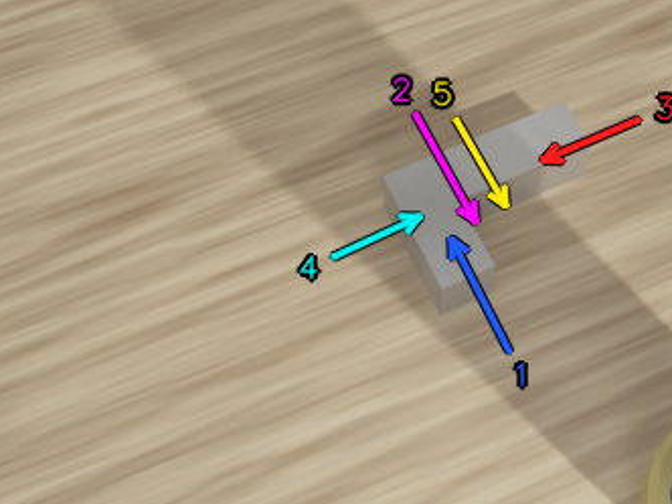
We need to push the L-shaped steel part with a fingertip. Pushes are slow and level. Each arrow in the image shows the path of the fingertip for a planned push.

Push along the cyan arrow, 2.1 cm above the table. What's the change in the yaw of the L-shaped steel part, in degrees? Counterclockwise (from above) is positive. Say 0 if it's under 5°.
0
